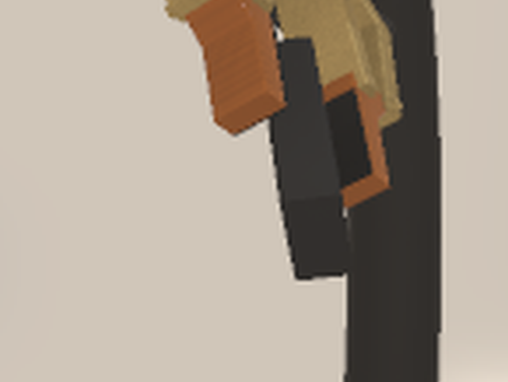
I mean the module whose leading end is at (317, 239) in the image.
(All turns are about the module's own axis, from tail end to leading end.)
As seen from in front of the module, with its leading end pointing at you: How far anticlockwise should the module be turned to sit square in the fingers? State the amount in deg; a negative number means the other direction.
30
